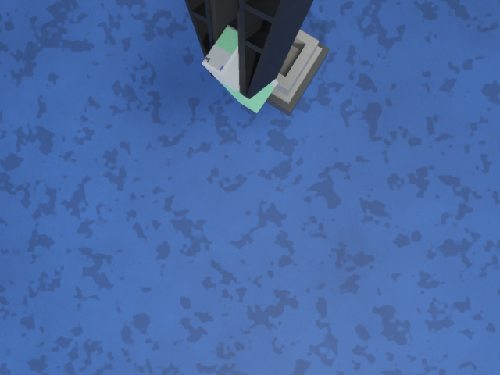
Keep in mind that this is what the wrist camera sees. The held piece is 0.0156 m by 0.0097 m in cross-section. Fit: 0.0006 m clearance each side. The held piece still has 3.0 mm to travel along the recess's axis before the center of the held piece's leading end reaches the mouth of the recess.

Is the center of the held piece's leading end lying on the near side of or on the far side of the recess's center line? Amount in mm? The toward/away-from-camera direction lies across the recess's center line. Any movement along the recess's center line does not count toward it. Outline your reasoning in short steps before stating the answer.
Tip at [259, 93], recess at [285, 53]
Gap along the axis ≈ 3.0 mm
Pushed straight in, it lands at [259, 95]
Its miss has a component of 40.5 px to the near side
Scale that way ≈ 2.32 px/mm
Offset = 40.5 / 2.32 = 17.5 mm
Answer: near side, 17.5 mm

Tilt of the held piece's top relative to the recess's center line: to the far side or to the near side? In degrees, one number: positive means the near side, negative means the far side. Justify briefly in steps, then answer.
Tip at [259, 93]
30 mm back along its center line: [232, 60]
If it were straight, that would be at [256, 73]
The difference has a component of 15.2 px to the far side
At about 2.88 px/mm, that's 15.2 / 2.88 = 5.3 mm
Its top leans asin(5.3 / 30) = 10° that way, so its tip points to the near side
Answer: -10

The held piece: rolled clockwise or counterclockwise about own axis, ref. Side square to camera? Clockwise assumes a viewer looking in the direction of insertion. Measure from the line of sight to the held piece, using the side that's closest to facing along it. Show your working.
Across its tip, its midline runs from [250, 107] to [268, 79]
Square to the camera, that would run from [246, 104] to [272, 82]
So it's rolled about 18° counterclockwise
Answer: counterclockwise

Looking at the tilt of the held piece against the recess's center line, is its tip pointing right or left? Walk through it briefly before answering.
Tip at [259, 93]
30 mm back along its center line: [232, 60]
If it were straight, that would be at [256, 73]
The difference has a component of 23.6 px left
At about 2.86 px/mm, that's 23.6 / 2.86 = 8.3 mm
Its top leans asin(8.3 / 30) = 16° that way, so its tip points right
Answer: right

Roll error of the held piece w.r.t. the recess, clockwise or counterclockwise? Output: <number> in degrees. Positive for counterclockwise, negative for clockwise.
-3
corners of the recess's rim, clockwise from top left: [284, 30], [306, 43], [285, 77], [264, 64]
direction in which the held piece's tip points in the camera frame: [0.33, 0.16, 0.93]
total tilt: 19 deg
